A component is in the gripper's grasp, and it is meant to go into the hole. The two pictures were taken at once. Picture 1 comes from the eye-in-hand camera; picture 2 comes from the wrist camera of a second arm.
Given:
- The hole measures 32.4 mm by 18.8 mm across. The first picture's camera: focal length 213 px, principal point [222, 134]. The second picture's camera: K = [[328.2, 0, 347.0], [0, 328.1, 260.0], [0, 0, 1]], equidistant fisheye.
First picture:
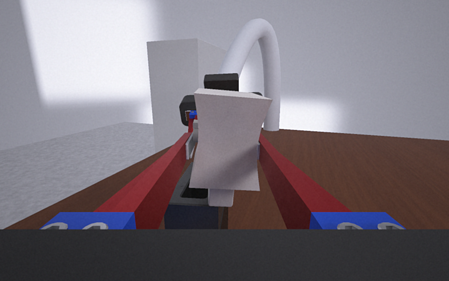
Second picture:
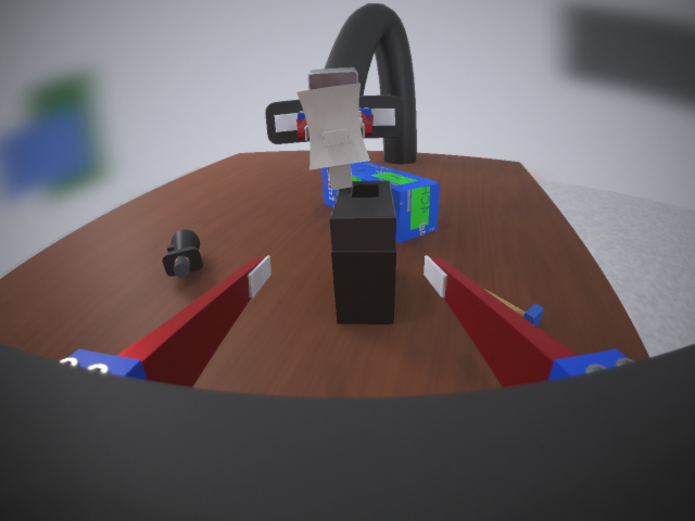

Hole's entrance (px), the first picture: [197, 186]
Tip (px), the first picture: [219, 195]
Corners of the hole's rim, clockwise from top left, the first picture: [191, 177], [212, 178], [205, 198], [180, 196]
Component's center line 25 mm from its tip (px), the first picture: [222, 163]
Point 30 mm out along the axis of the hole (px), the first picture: [196, 151]
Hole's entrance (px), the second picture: [365, 189]
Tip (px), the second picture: [340, 183]
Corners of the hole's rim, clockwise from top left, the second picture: [353, 184], [378, 183], [378, 196], [351, 197]
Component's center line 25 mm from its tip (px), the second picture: [336, 152]
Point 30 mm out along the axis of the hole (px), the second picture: [364, 149]
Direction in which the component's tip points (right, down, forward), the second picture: [0.13, 0.87, 0.48]
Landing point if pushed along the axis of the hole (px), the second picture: [341, 185]
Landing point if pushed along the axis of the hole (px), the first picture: [219, 196]
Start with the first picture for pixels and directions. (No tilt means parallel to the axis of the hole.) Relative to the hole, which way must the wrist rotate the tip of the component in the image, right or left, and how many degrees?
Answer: Right, 5 degrees
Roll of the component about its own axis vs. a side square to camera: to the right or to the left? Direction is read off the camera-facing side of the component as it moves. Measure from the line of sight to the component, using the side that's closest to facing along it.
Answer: Right
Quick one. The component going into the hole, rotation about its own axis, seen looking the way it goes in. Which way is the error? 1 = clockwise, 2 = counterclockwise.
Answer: 2
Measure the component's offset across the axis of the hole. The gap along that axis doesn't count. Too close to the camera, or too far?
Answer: Too close.
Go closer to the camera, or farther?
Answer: Farther.
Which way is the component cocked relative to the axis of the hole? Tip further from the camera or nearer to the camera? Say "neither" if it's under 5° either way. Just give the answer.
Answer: neither
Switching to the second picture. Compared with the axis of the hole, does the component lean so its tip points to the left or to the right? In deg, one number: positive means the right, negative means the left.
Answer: 5
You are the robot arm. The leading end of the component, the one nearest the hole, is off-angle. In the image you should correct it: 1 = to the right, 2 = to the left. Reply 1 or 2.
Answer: 2
